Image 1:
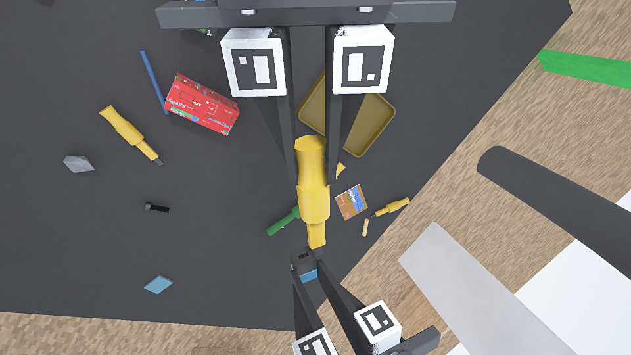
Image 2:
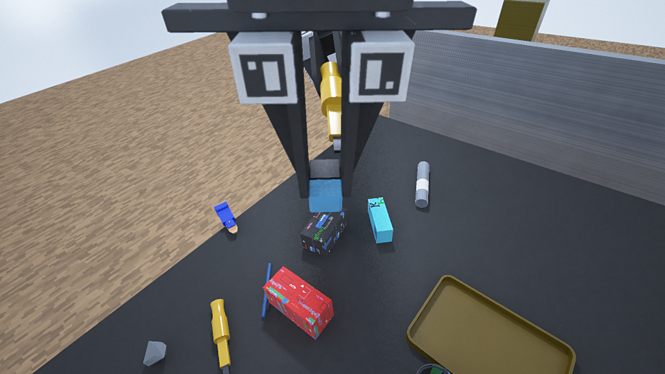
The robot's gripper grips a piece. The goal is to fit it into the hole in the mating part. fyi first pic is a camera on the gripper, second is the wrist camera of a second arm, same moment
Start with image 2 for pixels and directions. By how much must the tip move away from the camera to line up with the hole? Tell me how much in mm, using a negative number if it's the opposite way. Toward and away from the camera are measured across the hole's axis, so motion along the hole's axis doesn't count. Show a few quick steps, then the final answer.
Image 2: tip at [339, 151], hole at [324, 167]
Image 1: tip at [317, 254], hole at [303, 255]
Let g be the gap along the axis, d the offset away from image 2's camera, and s the offset to the right in image 2
s ≈ 7.8 mm
In image 2 it looks 7.7 mm out along the axis: 0.72 g - 0.69 d + 0.03 s = 7.7
In image 1 it looks -0.1 mm out along the axis: 0.55 g + 0.8 d + 0.23 s = -0.1
Solving: g = 4.9 mm, d = -5.7 mm
Final answer: 5.7

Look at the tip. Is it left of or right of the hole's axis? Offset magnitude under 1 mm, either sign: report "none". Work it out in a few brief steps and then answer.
Tip at [339, 151], hole at [324, 167]
Gap along the axis ≈ 4.9 mm
Pushed straight in, it lands at [340, 158]
Its miss has a component of 15.7 px right
Scale that way ≈ 2.03 px/mm
Offset = 15.7 / 2.03 = 7.7 mm
Final answer: right

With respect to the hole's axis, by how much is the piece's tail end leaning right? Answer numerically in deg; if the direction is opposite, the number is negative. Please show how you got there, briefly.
Tip at [339, 151]
50 mm back along its center line: [333, 96]
If it were straight, that would be at [335, 94]
The difference has a component of 2.0 px left
At about 1.65 px/mm, that's 2.0 / 1.65 = 1.2 mm
Its tail end leans asin(1.2 / 50) = 1° that way, so its tip points right
Final answer: -1

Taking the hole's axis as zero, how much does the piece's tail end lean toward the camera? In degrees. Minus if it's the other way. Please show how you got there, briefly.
Tip at [339, 151]
50 mm back along its center line: [333, 96]
If it were straight, that would be at [335, 94]
The difference has a component of 1.8 px away from the camera
At about 1.45 px/mm, that's 1.8 / 1.45 = 1.2 mm
Its tail end leans asin(1.2 / 50) = 1° that way, so its tip points toward the camera
Final answer: -1

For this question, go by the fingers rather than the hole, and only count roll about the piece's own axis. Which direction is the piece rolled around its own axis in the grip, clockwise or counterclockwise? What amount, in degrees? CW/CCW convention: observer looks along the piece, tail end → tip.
Can't tell exactly from this view: probably between 2° counterclockwise and 33° counterclockwise. A closer look or another angle would help.
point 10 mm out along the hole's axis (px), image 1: [302, 246]
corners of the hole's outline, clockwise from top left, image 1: [297, 255], [307, 252], [308, 255], [299, 259]
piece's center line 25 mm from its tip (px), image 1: [316, 228]
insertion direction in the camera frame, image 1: [0.02, 0.76, 0.65]
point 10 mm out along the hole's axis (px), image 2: [324, 153]
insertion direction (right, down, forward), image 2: [0.03, 0.77, -0.64]
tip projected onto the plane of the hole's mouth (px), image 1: [317, 258]
